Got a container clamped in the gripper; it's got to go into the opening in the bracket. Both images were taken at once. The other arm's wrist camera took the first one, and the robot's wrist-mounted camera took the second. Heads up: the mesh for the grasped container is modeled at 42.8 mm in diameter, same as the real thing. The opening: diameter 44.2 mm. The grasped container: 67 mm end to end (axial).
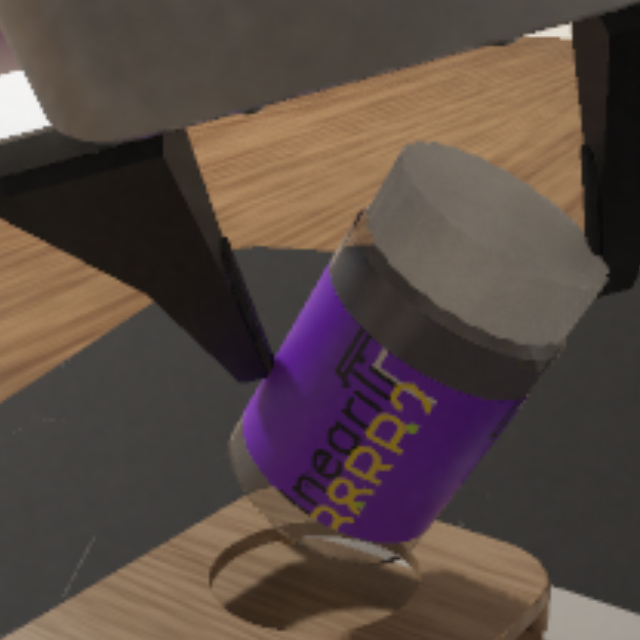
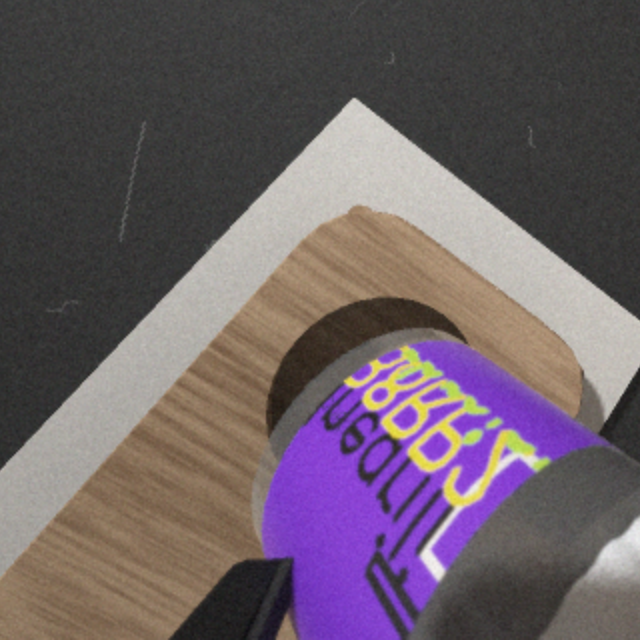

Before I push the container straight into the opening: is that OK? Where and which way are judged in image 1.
No. Swing the container's back end 28° left and 13° away from the camera, pivoting on its leading end. Move the container 2 mm left and 1 mm away from the camera. Then slide it straight in.
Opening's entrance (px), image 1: (314,572)
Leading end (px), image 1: (322,490)
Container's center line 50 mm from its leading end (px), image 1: (452,293)
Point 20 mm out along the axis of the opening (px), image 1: (311,487)
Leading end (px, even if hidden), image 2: (382,438)
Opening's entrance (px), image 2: (378,398)
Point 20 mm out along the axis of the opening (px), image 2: (369,437)
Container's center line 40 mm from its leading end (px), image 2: (517,598)
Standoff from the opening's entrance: 20 mm
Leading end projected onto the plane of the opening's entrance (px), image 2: (389,400)
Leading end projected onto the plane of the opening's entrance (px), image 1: (325,573)

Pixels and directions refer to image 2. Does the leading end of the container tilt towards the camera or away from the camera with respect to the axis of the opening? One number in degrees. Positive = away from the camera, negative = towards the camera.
-8

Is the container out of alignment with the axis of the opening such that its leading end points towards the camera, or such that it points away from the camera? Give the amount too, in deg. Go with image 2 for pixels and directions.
Towards, 8°
